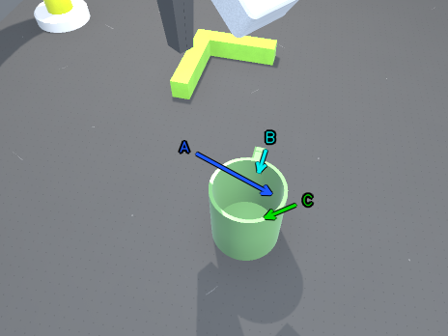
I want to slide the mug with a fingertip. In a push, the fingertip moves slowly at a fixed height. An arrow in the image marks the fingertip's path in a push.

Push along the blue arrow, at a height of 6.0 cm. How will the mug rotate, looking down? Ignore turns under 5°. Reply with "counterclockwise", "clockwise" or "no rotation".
clockwise

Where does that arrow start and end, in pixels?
From [197, 153] to [270, 193]
